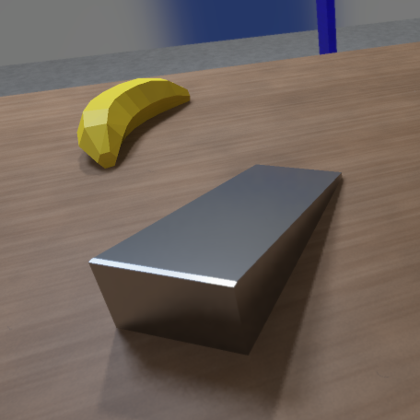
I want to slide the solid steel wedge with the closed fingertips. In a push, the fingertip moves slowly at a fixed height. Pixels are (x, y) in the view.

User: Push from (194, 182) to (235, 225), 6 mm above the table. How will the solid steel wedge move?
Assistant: It slides, and turns clockwise by about 15° (seen from above).
